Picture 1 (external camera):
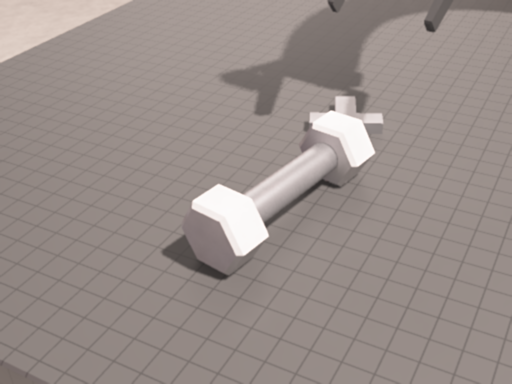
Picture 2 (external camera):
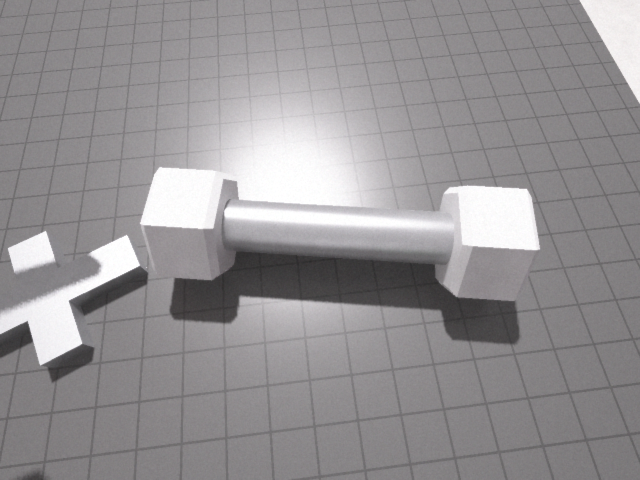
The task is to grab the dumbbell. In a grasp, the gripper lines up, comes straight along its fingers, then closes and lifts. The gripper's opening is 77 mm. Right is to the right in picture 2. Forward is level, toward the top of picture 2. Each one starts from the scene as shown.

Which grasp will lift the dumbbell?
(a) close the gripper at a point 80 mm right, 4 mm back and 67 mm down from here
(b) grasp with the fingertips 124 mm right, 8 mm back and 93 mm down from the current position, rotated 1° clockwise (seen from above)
(b)

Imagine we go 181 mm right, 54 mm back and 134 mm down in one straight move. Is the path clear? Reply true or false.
false

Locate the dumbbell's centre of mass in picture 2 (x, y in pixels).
[336, 231]

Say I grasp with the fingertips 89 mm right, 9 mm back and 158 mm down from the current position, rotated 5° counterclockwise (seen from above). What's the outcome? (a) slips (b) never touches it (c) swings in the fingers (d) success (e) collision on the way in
e

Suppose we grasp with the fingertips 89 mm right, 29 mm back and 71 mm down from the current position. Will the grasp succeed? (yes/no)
no

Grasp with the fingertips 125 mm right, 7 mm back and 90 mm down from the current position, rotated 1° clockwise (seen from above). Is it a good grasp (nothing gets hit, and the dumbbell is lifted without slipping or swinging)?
Yes.

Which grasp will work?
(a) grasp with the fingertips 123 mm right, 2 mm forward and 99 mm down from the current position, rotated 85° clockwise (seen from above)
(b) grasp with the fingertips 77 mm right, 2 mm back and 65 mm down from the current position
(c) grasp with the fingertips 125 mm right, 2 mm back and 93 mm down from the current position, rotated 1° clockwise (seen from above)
(c)

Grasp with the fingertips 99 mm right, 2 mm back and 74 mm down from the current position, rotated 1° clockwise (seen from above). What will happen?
It slips out of the fingers as they lift.

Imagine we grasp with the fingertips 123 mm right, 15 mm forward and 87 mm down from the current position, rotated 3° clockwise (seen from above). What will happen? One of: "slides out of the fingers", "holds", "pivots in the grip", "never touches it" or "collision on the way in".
holds

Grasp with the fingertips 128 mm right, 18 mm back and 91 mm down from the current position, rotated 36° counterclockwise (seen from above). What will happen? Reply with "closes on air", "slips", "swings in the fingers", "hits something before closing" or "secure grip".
hits something before closing

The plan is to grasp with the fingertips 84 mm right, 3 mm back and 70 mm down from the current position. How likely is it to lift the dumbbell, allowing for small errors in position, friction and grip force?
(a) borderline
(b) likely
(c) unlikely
c

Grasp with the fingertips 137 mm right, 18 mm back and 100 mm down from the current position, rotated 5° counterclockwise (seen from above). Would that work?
Yes

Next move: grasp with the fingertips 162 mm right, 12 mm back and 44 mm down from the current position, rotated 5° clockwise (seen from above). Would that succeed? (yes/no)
no
